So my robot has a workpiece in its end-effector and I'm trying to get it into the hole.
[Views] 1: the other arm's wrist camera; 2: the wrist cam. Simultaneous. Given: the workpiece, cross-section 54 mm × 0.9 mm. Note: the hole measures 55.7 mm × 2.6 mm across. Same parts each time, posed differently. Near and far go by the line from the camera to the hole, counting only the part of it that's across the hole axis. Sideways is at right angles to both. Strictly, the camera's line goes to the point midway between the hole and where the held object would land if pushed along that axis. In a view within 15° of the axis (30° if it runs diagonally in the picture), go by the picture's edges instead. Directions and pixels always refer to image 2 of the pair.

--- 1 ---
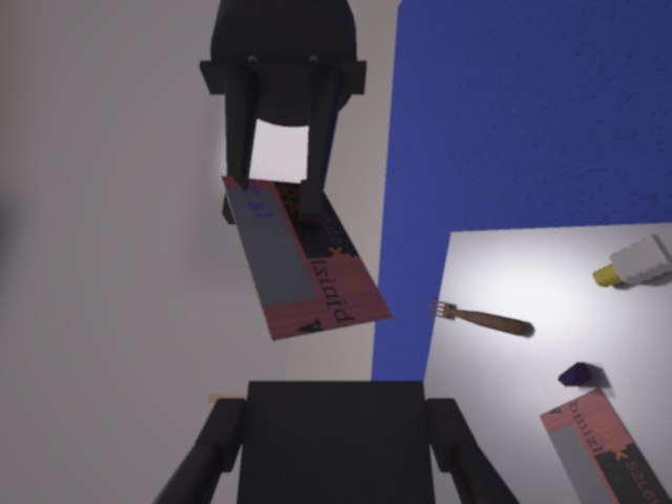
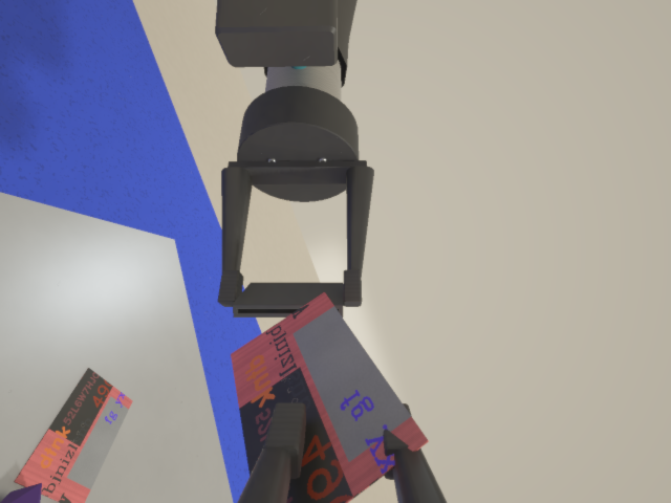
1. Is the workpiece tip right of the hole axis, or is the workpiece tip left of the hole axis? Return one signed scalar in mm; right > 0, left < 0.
-2.1
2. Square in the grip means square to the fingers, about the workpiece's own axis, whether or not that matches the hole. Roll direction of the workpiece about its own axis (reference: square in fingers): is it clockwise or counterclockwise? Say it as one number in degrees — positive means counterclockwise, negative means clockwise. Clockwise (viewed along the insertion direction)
26
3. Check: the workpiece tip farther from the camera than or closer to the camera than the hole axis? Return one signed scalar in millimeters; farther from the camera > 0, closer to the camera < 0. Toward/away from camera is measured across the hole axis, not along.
-1.3
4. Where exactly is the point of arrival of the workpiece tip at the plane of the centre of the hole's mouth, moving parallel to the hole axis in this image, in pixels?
[285, 307]

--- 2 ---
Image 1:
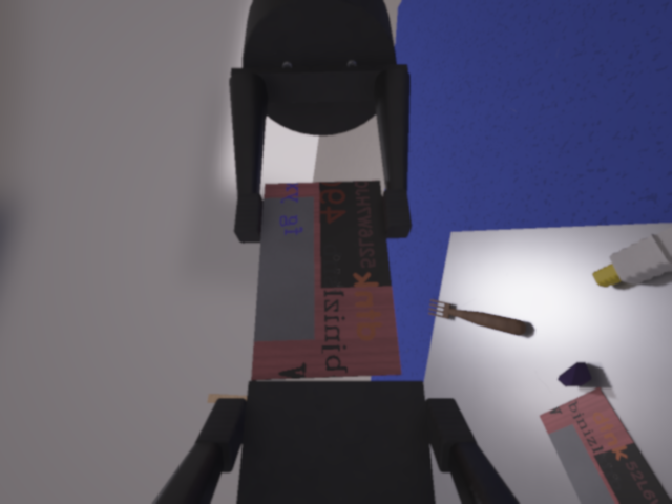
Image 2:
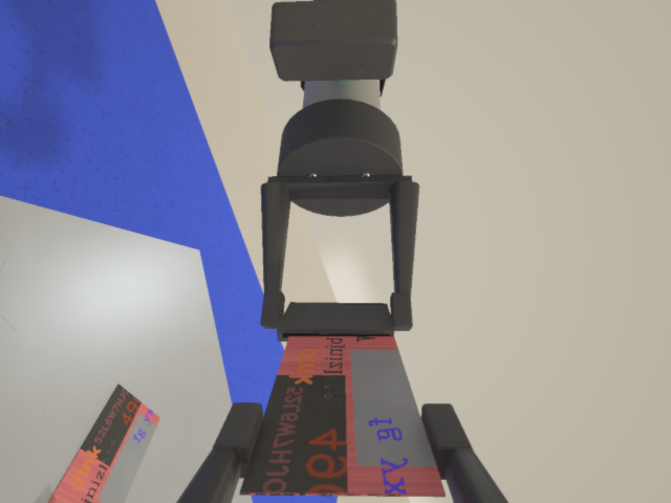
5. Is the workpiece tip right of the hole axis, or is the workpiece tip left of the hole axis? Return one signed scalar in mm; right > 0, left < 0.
3.3
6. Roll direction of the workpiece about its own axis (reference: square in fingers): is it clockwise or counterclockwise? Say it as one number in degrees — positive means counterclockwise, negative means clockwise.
0
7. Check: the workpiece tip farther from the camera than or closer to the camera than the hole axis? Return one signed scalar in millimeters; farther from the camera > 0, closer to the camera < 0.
-0.4
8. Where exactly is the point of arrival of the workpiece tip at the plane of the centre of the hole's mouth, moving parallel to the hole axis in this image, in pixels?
[341, 336]

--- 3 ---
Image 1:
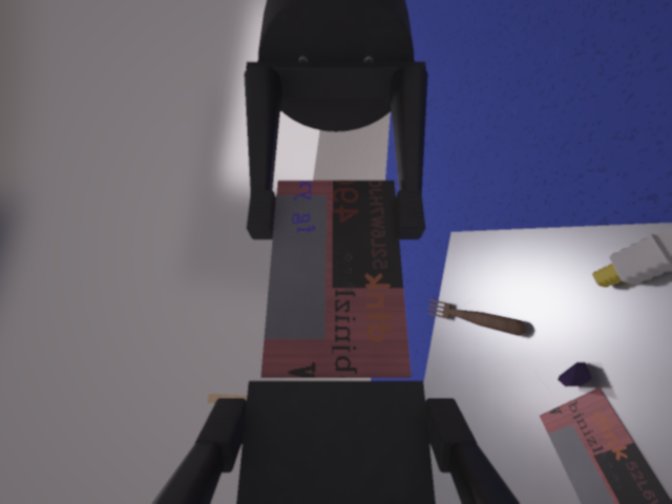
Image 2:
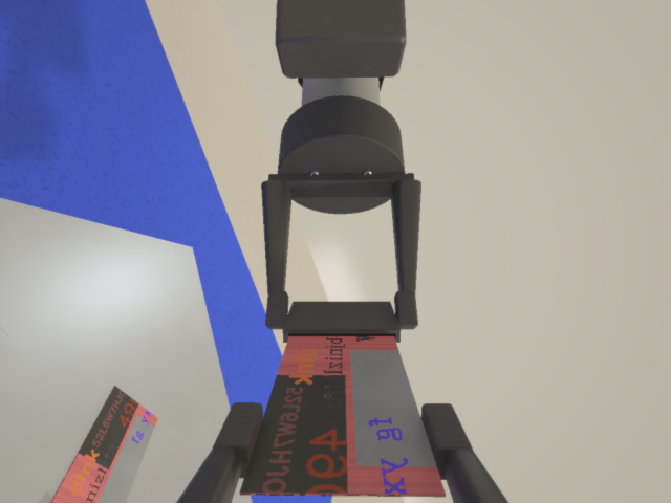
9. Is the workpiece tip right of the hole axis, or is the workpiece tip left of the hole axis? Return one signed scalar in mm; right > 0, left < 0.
0.0
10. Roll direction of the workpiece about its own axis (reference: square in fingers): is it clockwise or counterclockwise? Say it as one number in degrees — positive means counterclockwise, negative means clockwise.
0
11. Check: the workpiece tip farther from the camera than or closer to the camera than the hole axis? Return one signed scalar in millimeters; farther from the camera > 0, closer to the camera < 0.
0.0
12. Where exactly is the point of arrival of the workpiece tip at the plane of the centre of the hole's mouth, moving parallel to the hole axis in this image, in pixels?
[341, 336]

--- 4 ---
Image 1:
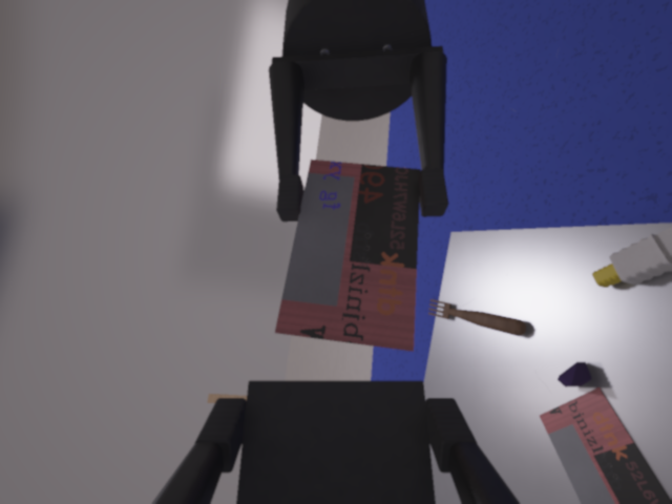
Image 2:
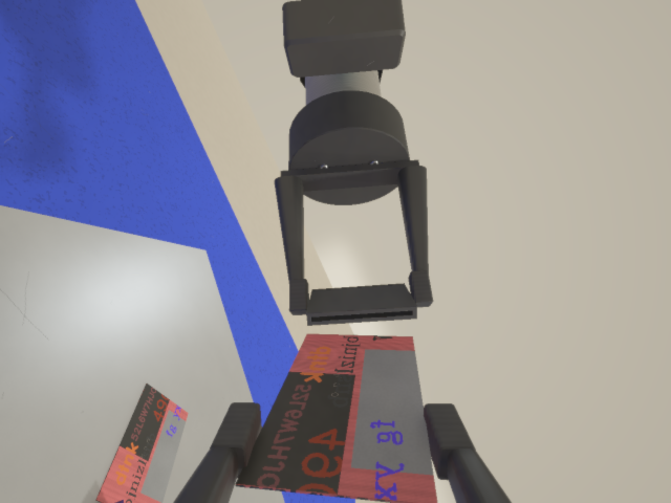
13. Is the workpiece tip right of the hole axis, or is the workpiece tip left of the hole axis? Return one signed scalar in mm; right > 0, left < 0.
-2.9
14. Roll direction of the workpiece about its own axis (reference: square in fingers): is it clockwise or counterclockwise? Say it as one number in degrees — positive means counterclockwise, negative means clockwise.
2
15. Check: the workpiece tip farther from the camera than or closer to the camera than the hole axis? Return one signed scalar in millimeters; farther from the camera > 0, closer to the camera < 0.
3.8
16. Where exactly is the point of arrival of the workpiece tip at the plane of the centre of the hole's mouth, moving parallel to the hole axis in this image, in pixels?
[357, 323]

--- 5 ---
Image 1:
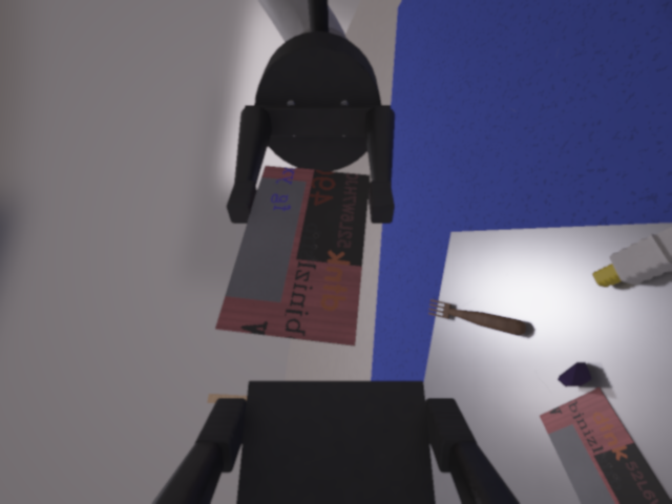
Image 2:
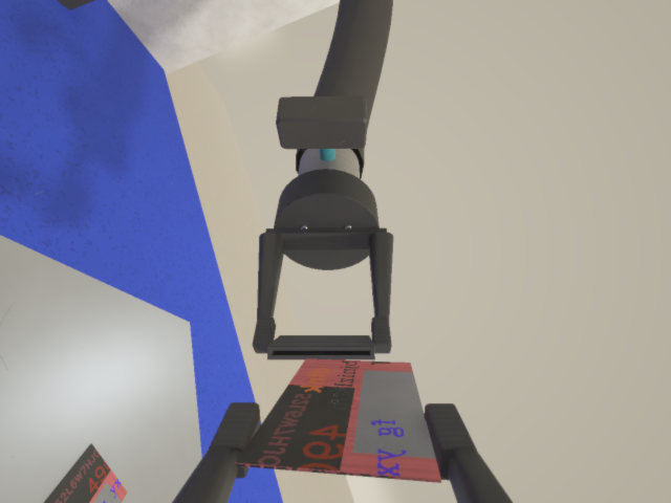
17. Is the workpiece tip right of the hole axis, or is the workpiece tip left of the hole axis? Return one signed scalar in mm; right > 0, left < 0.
19.6
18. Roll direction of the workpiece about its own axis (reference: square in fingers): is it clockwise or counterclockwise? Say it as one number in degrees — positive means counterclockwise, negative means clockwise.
0
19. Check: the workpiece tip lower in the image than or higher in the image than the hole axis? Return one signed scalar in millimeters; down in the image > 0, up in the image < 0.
1.0
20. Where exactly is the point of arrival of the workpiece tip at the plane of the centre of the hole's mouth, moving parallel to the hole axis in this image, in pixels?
[355, 354]

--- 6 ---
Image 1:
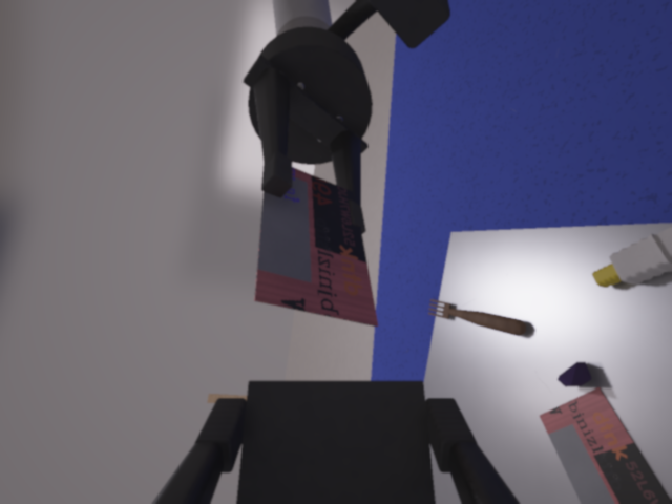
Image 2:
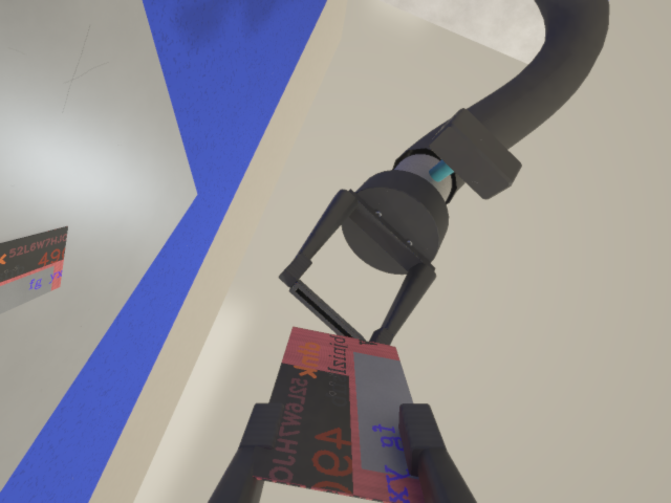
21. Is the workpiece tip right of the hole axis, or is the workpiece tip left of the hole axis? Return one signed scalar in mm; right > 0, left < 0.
4.1
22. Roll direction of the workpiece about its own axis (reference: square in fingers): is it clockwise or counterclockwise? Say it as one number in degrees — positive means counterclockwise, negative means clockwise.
-12
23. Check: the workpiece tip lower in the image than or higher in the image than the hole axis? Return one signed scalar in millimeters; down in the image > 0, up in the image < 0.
3.6
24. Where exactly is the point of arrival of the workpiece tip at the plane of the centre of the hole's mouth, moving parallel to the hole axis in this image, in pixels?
[338, 327]
